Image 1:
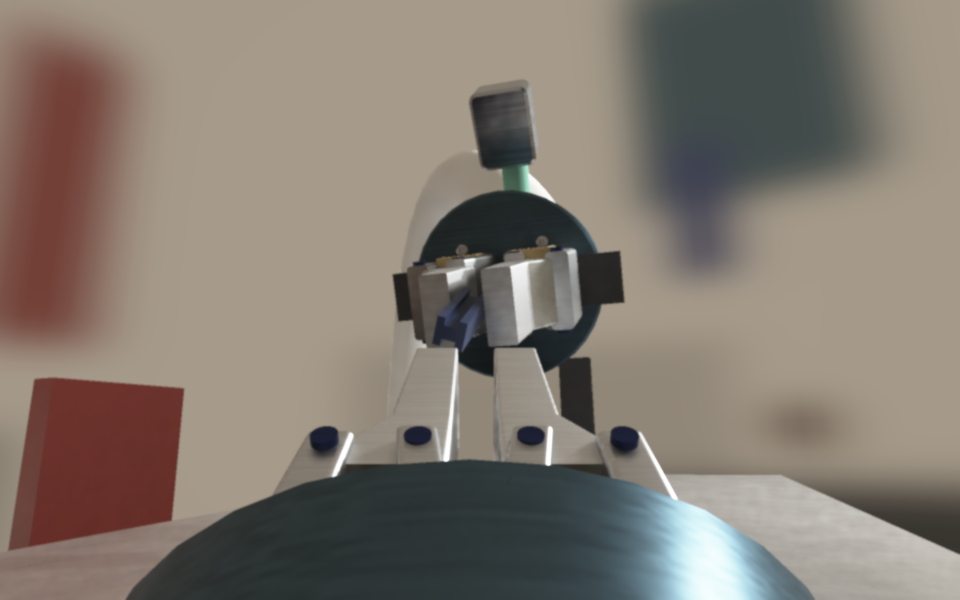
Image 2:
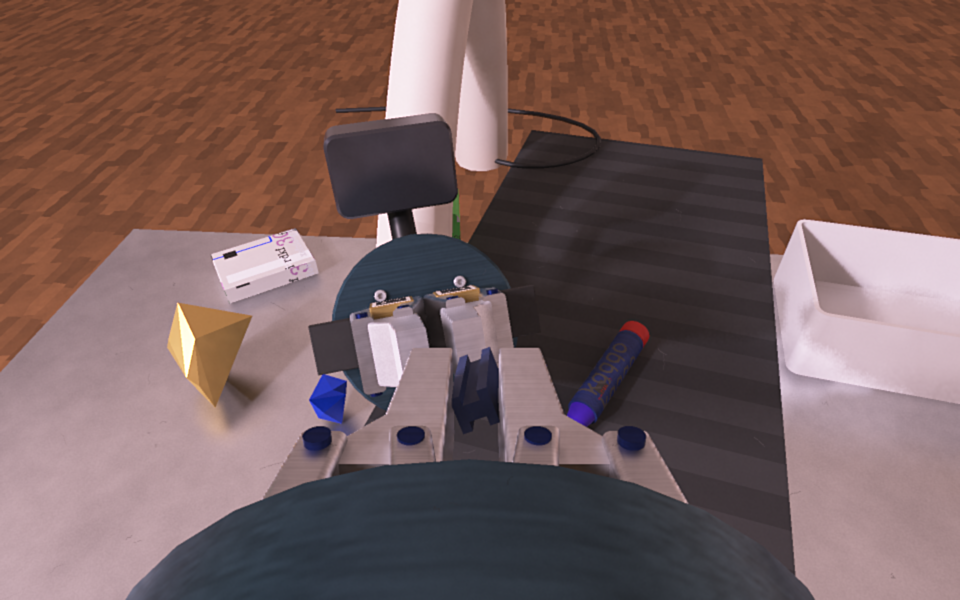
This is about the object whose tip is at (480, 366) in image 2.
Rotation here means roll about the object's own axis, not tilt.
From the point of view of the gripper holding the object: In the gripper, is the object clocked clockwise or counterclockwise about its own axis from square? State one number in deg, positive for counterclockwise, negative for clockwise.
20.7
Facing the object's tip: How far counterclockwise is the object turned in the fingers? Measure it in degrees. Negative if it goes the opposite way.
-20.7
